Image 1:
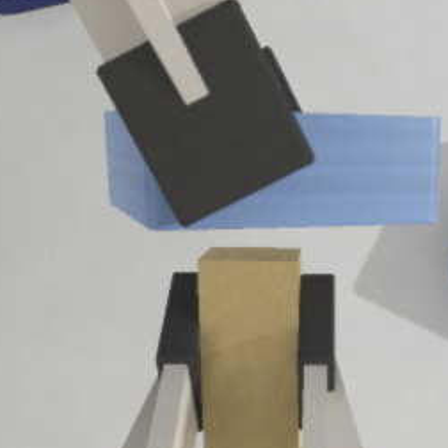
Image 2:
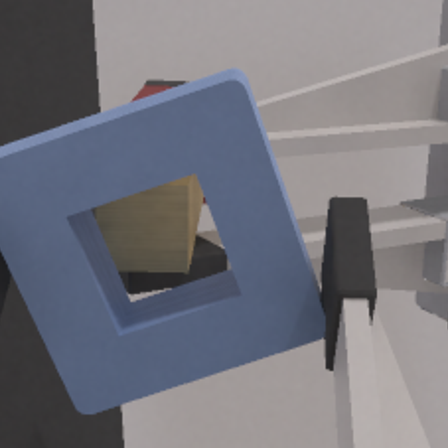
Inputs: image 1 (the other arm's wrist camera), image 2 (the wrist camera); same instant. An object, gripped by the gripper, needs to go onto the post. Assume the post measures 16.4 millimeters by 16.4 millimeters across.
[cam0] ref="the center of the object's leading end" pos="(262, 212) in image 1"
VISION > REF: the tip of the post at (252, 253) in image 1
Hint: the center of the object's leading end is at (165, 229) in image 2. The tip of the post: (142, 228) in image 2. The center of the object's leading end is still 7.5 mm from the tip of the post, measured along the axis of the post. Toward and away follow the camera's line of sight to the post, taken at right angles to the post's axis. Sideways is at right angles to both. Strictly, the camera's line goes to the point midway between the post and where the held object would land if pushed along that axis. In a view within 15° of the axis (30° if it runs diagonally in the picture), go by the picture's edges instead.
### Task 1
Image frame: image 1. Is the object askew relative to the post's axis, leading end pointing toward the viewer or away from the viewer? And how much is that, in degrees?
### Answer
0°

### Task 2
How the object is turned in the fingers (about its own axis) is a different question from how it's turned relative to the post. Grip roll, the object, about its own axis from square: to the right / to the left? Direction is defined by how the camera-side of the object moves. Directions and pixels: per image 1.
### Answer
right

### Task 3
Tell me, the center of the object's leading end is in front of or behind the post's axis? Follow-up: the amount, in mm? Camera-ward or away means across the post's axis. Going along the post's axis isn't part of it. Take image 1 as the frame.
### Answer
in front, 4.9 mm

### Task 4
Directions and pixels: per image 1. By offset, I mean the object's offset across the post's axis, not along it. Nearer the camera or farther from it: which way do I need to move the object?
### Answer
Farther from it.

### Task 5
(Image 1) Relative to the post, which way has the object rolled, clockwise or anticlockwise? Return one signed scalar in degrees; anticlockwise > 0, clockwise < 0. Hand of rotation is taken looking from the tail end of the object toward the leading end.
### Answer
21

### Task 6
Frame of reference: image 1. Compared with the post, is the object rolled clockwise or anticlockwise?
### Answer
anticlockwise

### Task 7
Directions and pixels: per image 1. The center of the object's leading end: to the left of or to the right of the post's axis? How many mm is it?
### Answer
right, 1.7 mm

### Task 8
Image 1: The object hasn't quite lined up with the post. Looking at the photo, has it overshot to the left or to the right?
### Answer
It has overshot to the right.
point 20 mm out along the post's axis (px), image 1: (250, 134)
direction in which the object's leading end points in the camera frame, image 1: [-0.02, 0.97, 0.25]
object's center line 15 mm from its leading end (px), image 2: (156, 255)
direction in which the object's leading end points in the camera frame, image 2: [-0.08, -0.35, 0.93]
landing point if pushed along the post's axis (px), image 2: (168, 218)
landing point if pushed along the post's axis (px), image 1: (262, 257)
